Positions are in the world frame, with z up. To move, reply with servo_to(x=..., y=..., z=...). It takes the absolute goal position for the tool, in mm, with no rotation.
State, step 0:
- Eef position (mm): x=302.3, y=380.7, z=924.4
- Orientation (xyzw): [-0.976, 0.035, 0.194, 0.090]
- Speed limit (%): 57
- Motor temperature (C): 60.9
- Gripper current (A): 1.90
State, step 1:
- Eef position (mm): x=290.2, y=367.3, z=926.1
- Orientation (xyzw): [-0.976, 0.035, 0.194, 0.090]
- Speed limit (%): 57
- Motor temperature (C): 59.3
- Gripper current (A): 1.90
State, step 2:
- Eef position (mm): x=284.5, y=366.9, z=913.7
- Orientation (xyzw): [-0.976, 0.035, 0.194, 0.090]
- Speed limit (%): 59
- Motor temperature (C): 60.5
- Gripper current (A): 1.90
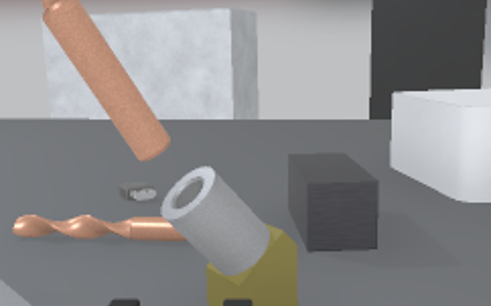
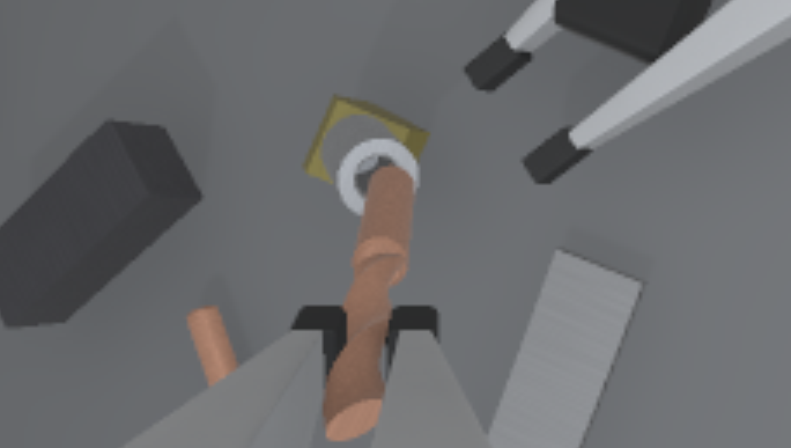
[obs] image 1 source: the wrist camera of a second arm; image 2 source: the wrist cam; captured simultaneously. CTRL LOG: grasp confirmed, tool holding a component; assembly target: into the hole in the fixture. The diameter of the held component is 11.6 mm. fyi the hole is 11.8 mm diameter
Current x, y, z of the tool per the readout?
x=284.5, y=366.9, z=913.7
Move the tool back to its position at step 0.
servo_to(x=302.3, y=380.7, z=924.4)
